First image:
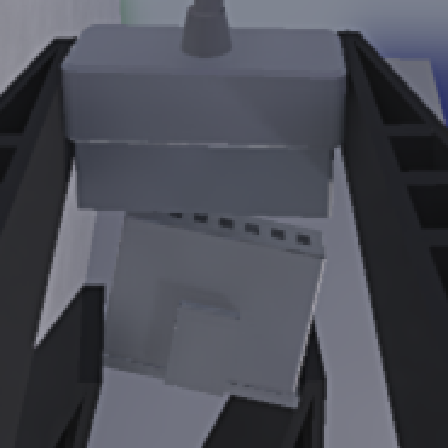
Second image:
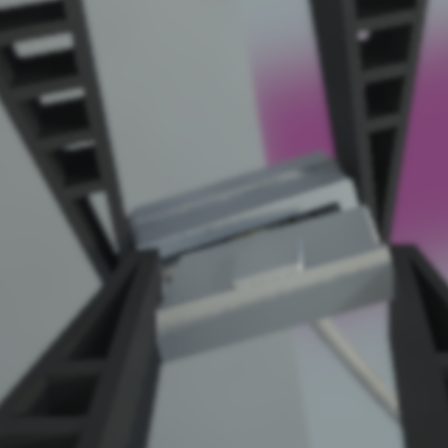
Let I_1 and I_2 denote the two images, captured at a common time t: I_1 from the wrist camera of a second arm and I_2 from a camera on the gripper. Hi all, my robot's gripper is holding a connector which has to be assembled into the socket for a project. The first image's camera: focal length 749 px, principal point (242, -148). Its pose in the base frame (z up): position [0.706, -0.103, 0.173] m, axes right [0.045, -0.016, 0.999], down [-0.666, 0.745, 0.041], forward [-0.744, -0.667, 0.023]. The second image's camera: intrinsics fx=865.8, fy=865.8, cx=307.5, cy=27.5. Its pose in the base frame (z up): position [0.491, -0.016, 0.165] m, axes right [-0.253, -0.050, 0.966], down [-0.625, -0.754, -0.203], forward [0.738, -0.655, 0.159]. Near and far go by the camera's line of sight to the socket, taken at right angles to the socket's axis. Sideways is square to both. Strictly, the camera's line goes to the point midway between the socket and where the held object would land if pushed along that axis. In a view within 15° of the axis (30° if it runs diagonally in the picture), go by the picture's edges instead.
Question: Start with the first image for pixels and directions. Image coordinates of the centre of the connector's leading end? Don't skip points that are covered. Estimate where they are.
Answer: (226, 223)
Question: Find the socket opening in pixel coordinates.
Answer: (207, 186)
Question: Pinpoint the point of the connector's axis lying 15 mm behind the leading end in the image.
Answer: (209, 305)
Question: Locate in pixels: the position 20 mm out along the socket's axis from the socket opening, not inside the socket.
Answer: (207, 296)
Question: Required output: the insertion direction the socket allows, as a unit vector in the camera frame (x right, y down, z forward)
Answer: [0.00, -0.98, -0.17]
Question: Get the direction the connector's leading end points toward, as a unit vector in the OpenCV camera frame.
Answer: [0.19, -0.97, -0.15]
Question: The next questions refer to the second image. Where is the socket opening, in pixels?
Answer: (255, 248)
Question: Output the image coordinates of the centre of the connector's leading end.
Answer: (278, 248)
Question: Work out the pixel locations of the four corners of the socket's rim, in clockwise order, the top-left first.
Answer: (157, 258), (339, 199), (349, 238), (169, 298)
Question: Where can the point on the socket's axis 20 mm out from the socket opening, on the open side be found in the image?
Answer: (275, 283)
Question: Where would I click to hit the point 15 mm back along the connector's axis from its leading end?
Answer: (276, 277)
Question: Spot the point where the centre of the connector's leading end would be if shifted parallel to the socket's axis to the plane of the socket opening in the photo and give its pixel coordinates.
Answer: (272, 239)
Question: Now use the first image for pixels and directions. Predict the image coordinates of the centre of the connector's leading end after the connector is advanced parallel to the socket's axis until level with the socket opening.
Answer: (226, 189)
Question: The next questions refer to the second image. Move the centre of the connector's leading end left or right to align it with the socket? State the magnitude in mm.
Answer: 3 mm left
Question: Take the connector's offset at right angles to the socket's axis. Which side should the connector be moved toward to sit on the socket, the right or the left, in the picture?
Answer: left
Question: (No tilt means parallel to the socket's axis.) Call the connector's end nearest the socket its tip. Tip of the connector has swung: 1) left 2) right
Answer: 2
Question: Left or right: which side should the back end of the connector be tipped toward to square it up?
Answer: Right
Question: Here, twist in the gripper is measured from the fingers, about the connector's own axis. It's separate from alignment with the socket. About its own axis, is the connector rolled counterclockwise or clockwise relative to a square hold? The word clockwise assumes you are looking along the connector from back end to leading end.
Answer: Counterclockwise
